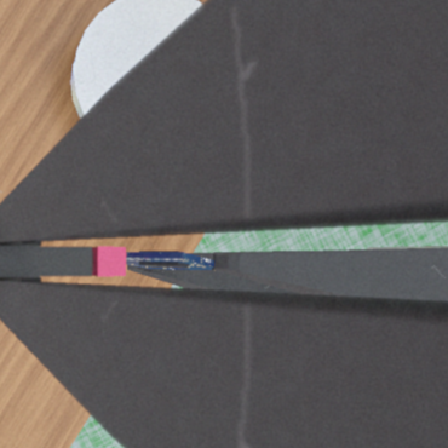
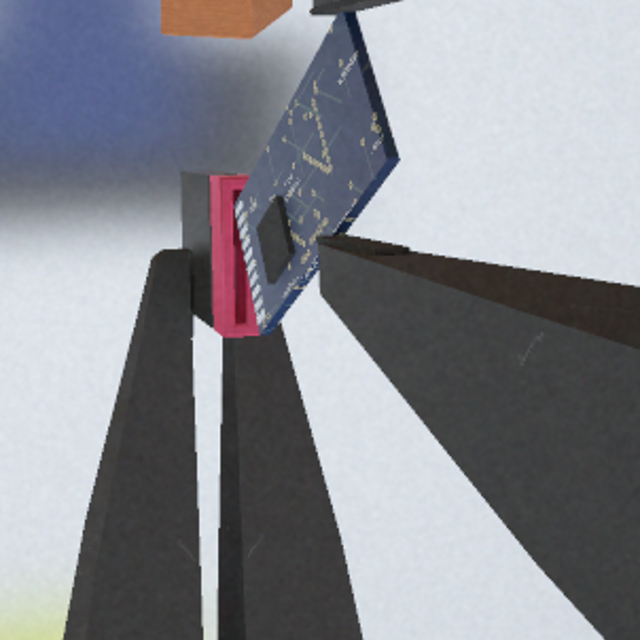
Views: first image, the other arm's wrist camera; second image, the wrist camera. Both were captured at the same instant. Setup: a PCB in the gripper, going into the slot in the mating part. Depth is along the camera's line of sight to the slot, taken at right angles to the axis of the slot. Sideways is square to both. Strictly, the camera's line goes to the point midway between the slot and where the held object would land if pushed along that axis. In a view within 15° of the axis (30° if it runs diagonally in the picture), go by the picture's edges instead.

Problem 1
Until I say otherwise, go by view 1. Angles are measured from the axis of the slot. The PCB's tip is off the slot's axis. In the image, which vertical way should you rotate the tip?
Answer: Down
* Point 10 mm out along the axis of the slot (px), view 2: (257, 264)

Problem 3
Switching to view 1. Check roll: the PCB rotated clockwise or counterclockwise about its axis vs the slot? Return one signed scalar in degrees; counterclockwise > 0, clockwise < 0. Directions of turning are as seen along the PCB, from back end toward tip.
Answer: 0.0
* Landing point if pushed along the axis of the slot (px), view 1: (88, 254)
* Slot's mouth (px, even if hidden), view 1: (87, 261)
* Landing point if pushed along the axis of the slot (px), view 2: (231, 259)

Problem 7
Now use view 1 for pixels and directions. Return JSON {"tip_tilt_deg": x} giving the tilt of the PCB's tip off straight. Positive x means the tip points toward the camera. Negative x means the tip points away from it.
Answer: {"tip_tilt_deg": 32.6}

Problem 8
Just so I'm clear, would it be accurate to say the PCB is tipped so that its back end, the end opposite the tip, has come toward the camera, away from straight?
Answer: No
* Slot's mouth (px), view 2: (240, 256)
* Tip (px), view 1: (132, 255)
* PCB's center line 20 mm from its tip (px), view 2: (291, 204)
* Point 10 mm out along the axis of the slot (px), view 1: (124, 261)
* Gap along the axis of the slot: 12.0 mm

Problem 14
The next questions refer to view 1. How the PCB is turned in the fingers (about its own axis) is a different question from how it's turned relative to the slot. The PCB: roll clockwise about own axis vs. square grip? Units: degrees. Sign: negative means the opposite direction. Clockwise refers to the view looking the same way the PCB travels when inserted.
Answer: 1.3
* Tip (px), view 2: (251, 268)

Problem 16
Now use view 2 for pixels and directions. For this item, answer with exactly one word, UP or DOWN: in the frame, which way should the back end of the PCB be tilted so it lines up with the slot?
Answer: DOWN
